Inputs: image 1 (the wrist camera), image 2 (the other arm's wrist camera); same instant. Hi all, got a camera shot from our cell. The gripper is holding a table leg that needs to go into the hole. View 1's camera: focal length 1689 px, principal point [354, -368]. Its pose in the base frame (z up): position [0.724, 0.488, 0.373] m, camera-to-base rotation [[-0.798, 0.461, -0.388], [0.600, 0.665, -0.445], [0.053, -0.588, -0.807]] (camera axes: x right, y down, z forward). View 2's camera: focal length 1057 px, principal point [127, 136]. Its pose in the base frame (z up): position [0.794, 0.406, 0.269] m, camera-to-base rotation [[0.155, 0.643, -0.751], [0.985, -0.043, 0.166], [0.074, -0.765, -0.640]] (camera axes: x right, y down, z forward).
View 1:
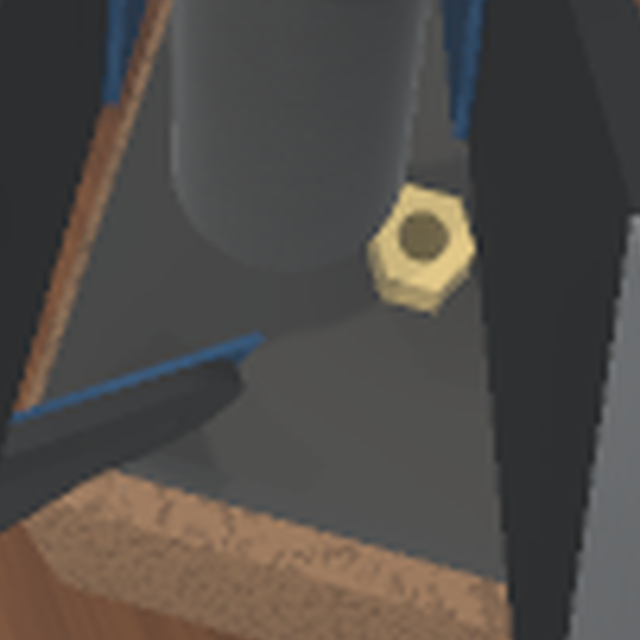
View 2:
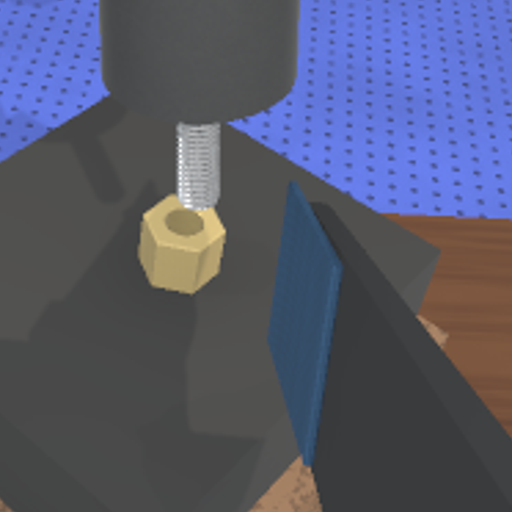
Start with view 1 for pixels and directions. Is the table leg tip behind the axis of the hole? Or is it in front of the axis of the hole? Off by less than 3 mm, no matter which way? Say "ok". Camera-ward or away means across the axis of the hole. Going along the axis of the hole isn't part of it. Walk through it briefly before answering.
View 1: tip at [282, 242], hole at [423, 236]
View 2: tip at [198, 198], hole at [184, 221]
Let g be the gap along the axis, d the offset away from view 1's camera, and s the offset to the right in view 1
s ≈ -17.6 mm
In view 1 it looks -5.8 mm out along the axis: 0.3 g + 0.95 d + 0.12 s = -5.8
In view 2 it looks 3.5 mm out along the axis: 0.72 g + 0.35 d + 0.6 s = 3.5
Solving: g = 25.3 mm, d = -11.9 mm
=> in front

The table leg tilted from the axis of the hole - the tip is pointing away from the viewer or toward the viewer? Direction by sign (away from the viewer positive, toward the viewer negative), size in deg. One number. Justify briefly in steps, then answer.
If it were straight, the table leg would be seen about 16° from end-on
It's seen about 24° from end-on
Its top leans 24 - 16 = 8° away from the viewer, so its tip points toward the viewer
=> -8
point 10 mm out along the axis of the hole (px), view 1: [429, 213]
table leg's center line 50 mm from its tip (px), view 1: [299, 27]
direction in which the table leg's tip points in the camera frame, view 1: [-0.06, 0.69, 0.72]
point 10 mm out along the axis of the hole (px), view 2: [190, 179]
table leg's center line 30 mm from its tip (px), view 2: [198, 17]
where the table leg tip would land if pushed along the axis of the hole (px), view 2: [179, 313]
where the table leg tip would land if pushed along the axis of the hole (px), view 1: [279, 298]

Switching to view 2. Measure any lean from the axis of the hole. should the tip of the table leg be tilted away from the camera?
yes
